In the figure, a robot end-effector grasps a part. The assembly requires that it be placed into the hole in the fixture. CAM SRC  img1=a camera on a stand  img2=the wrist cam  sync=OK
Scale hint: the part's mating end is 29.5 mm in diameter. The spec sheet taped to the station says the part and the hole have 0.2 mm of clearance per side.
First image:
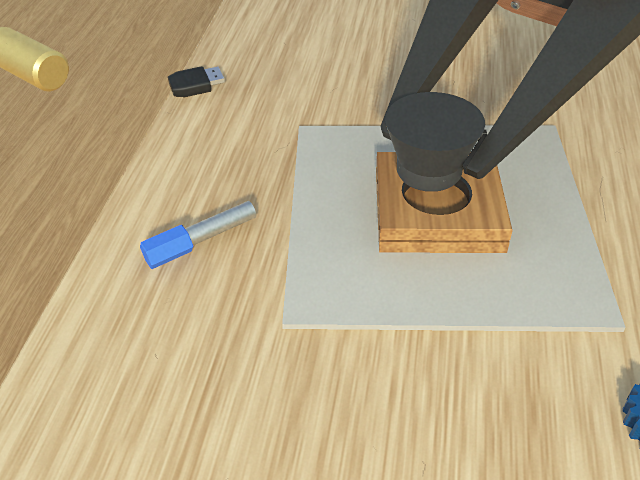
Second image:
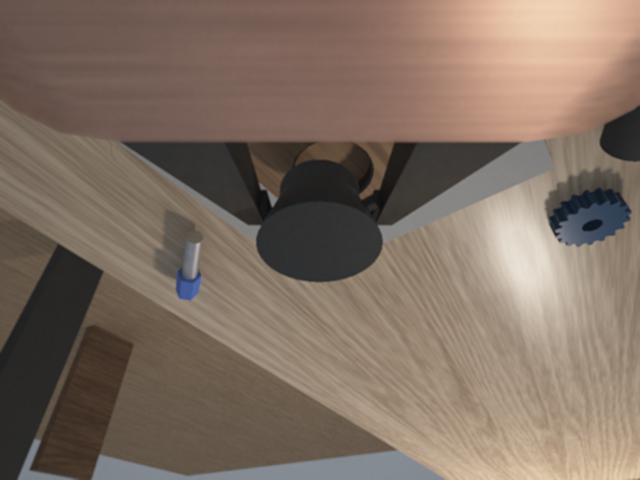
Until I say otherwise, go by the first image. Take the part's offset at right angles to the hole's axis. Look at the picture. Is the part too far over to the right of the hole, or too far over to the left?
left

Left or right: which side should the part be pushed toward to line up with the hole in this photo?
right

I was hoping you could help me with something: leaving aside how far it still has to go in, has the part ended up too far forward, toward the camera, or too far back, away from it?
back

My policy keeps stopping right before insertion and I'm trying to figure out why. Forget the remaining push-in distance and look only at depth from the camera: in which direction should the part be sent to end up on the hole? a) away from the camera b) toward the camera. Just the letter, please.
b
